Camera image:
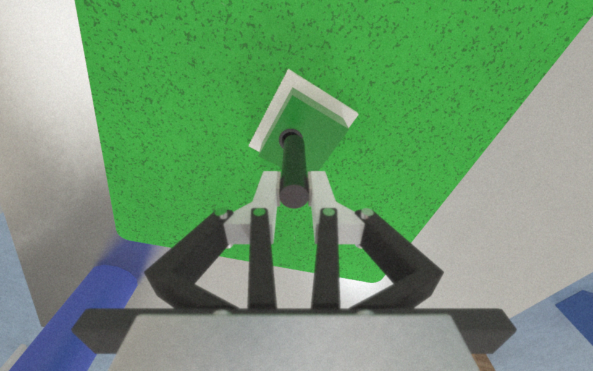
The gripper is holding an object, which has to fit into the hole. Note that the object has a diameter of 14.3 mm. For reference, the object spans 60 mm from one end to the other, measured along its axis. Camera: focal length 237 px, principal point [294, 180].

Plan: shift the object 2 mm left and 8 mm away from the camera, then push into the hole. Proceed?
Yes. It's already straight, so go ahead.
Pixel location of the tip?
[294, 144]
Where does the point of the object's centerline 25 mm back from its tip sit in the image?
[294, 161]
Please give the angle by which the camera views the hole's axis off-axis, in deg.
24
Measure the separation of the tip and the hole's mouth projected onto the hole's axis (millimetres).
24
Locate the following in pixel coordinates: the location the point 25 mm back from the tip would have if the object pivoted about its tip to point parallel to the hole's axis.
[294, 161]
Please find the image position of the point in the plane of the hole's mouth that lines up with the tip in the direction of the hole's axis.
[294, 131]
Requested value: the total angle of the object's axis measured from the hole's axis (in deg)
0
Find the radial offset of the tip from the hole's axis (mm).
8
